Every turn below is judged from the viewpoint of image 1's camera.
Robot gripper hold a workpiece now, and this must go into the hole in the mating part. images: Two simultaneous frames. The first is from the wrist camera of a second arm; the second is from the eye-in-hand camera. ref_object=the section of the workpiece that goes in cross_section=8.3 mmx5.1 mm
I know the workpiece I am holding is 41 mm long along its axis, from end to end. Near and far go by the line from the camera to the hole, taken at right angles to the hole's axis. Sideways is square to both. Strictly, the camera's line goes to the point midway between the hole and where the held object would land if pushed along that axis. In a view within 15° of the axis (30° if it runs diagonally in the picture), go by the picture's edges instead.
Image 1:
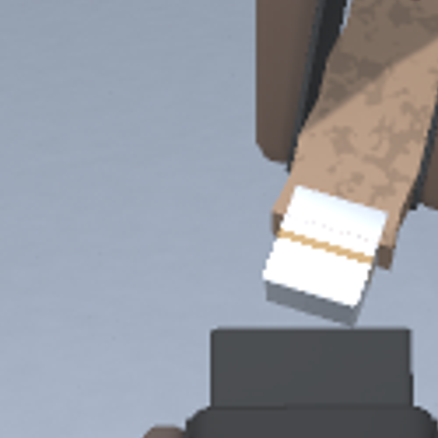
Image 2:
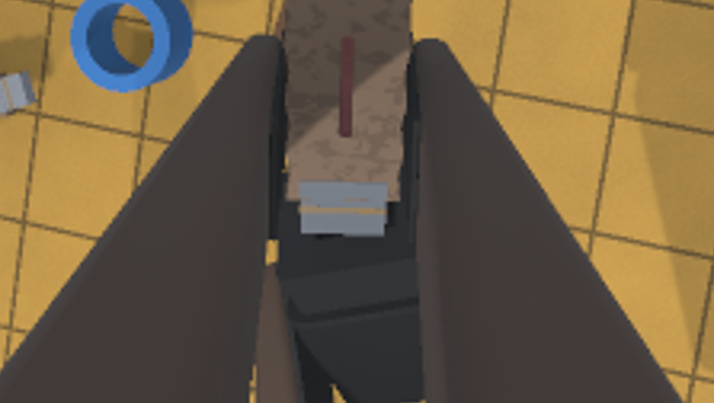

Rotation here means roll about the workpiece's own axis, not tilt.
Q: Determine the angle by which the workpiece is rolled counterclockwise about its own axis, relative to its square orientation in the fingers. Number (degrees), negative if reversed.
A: 0
